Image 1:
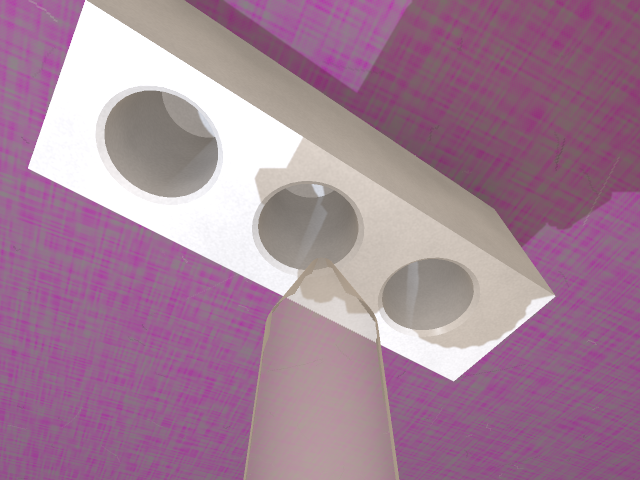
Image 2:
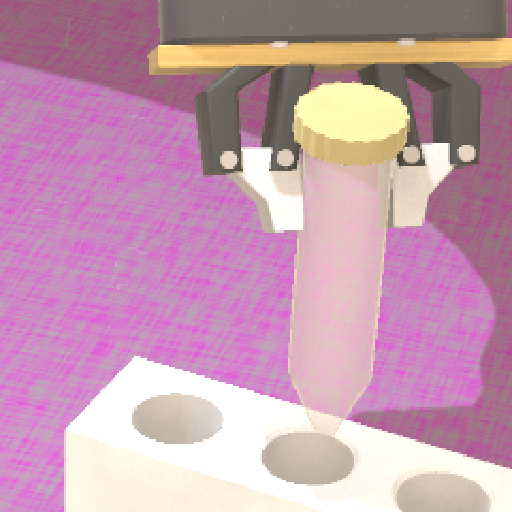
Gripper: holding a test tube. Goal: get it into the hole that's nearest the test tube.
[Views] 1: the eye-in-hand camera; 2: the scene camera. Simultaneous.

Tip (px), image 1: (321, 267)
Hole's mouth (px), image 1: (308, 232)
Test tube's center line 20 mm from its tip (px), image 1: (321, 325)
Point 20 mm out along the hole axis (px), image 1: (306, 277)
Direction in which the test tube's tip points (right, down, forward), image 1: [0.00, -0.57, 0.82]
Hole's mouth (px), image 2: (308, 454)
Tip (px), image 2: (325, 430)
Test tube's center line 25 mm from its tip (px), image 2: (331, 361)
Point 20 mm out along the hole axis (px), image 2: (312, 398)
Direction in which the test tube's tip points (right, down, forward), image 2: [-0.09, 0.79, 0.60]
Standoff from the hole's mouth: 11.0 mm
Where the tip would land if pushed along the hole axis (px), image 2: (322, 461)
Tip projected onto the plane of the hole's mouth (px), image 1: (321, 243)
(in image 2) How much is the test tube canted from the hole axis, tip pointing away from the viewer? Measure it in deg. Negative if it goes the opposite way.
3
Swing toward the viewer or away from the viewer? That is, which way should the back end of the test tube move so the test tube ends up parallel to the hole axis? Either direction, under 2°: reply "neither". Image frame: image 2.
Away
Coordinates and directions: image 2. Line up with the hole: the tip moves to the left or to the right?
Left
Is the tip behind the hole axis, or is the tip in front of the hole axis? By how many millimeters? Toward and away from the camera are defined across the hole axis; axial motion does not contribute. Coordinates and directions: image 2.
2.7 mm in front
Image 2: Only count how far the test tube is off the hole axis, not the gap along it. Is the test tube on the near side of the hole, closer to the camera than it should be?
Yes
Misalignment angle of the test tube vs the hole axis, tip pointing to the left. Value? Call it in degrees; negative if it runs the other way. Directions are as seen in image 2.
0
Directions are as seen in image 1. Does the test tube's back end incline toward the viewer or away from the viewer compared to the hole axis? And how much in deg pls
3° away
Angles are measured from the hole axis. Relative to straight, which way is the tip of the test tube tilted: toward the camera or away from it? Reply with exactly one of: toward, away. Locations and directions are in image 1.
toward
